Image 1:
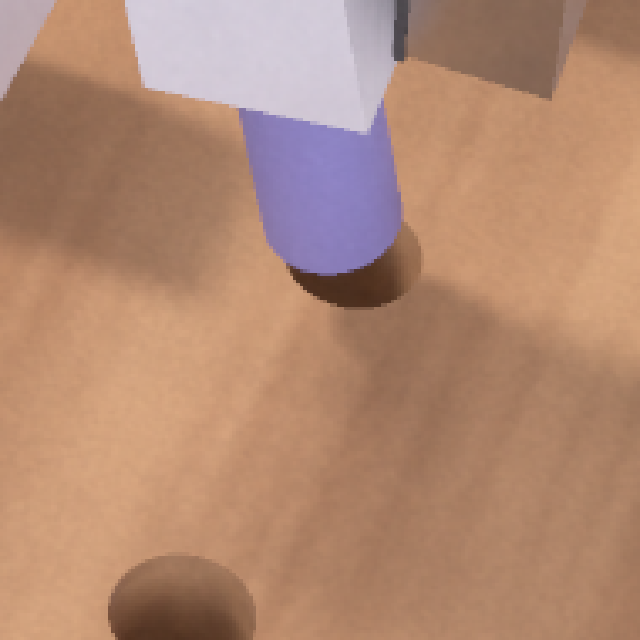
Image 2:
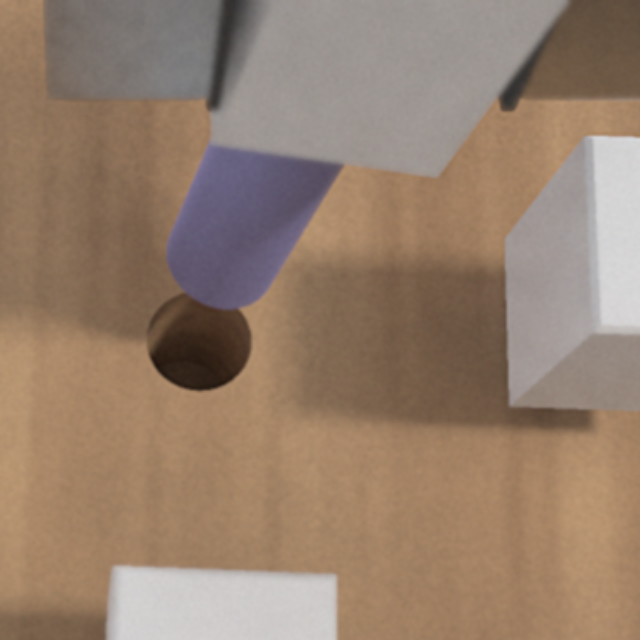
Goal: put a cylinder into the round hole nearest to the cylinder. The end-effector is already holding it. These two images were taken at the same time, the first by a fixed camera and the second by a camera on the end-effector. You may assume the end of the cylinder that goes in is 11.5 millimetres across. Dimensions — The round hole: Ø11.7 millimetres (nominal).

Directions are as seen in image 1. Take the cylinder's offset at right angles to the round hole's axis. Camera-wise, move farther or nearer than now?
Farther
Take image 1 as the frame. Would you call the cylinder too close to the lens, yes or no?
Yes
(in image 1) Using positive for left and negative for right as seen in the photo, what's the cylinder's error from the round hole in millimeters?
+1.8 mm
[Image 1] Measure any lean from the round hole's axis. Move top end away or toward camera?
away
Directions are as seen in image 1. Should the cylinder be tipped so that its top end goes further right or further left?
right
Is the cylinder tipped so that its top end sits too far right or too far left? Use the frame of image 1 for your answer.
left
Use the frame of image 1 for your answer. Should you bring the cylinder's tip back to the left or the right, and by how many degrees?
The left, 12°
